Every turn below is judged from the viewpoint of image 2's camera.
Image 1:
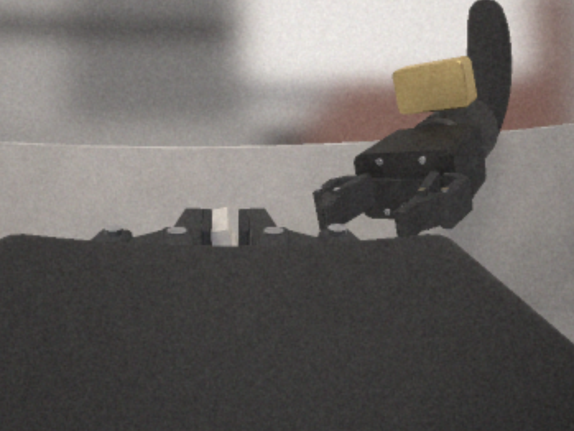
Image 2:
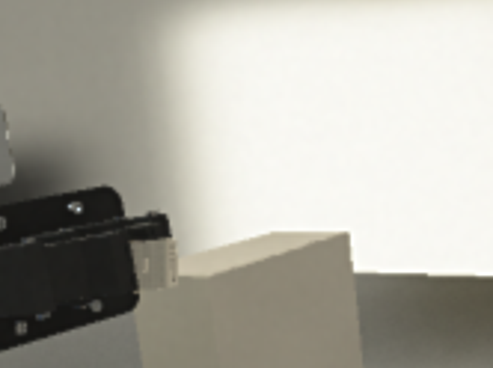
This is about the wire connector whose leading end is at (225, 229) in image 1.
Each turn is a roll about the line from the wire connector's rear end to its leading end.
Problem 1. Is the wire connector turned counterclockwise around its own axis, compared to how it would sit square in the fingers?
no
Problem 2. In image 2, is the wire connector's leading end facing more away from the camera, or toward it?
toward
